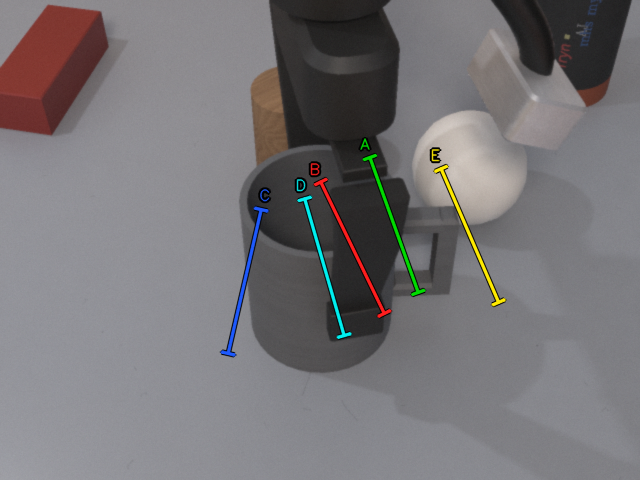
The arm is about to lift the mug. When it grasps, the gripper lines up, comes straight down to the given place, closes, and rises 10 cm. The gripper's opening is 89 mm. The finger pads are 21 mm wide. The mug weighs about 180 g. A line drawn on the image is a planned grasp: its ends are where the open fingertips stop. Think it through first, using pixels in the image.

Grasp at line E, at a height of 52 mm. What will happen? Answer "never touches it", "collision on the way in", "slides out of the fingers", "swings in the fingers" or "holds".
Open fingertips: (441, 168) and (498, 302)
Way in: a finger hits the ball at (458, 148).
Answer: collision on the way in
